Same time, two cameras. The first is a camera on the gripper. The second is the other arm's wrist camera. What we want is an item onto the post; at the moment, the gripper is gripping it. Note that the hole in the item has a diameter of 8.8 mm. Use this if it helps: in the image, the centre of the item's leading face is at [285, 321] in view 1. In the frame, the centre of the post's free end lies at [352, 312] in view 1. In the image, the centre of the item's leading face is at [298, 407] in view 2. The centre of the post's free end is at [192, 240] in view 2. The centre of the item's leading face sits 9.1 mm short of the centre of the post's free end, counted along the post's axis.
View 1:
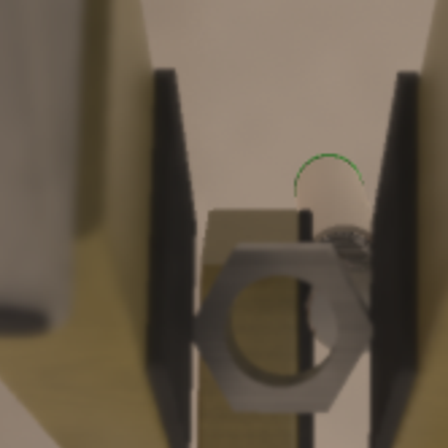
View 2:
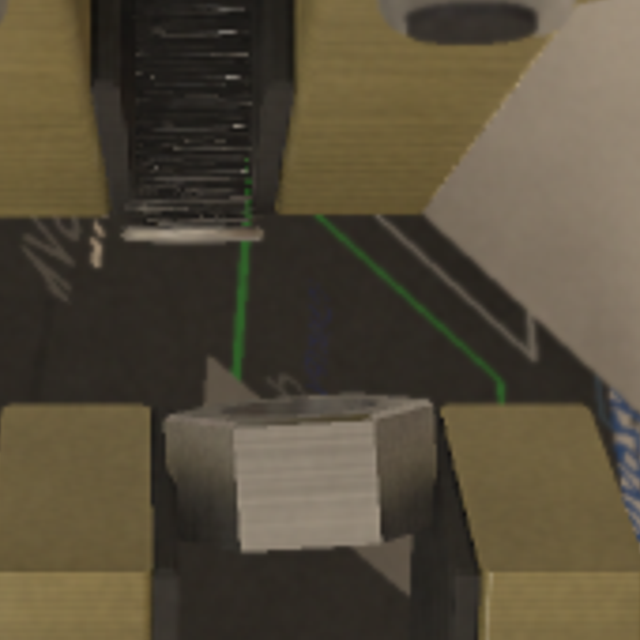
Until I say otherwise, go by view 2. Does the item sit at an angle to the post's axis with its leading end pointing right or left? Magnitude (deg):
Left, 3°
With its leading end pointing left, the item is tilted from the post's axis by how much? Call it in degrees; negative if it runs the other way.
+3
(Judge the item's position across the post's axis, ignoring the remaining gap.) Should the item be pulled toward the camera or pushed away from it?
pulled
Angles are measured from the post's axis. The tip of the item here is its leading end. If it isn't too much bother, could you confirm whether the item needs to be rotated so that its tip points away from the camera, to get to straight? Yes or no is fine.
Yes
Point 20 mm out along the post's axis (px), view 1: [360, 356]
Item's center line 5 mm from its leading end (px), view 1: [281, 328]
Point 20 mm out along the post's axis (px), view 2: [194, 608]
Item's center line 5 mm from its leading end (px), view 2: [303, 498]
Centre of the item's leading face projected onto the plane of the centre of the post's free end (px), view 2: [297, 240]
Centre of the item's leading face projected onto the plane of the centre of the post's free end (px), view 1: [285, 303]
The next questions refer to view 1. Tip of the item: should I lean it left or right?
Left.
